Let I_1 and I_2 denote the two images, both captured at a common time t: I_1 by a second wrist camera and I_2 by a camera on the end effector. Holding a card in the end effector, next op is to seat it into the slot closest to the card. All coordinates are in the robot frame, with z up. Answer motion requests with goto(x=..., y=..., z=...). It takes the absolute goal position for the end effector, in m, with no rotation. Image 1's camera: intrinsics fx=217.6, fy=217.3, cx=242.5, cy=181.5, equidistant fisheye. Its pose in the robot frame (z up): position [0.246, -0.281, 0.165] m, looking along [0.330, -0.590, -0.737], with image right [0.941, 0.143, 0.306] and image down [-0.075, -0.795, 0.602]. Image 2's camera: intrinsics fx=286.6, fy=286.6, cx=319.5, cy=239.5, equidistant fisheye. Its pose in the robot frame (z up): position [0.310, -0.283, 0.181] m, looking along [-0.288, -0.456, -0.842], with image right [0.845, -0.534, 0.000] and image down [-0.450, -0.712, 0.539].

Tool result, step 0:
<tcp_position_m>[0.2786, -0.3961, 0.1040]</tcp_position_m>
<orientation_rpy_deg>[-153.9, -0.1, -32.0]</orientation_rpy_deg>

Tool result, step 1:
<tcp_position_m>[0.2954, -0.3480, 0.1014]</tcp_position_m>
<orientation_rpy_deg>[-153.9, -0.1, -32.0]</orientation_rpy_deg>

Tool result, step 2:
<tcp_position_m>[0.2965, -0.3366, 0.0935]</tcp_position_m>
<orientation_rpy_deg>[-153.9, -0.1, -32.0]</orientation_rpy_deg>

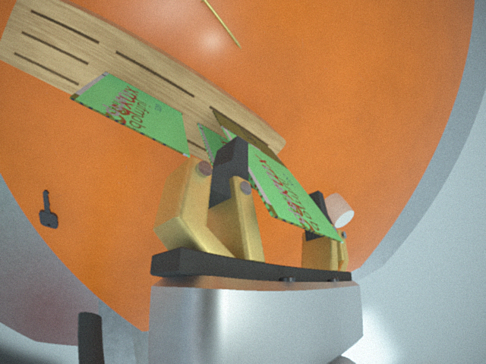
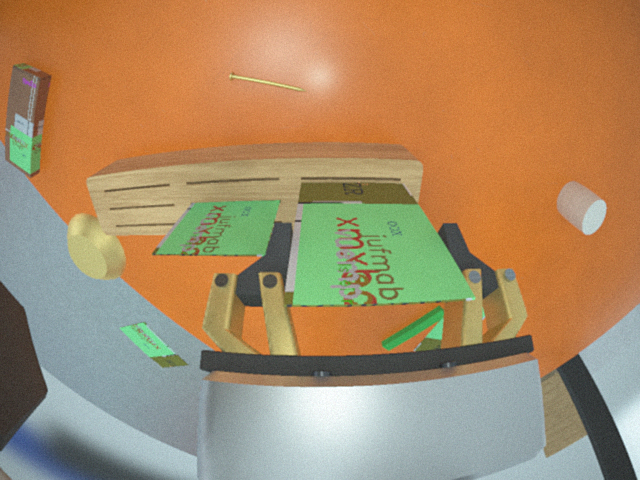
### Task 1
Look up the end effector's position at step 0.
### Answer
[0.2786, -0.3961, 0.1040]
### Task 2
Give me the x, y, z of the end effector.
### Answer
[0.2965, -0.3366, 0.0935]
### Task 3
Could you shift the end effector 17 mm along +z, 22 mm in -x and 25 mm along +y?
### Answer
goto(x=0.2745, y=-0.3116, z=0.1105)
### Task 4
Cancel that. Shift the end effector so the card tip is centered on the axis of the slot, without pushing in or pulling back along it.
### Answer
goto(x=0.2962, y=-0.3365, z=0.0935)
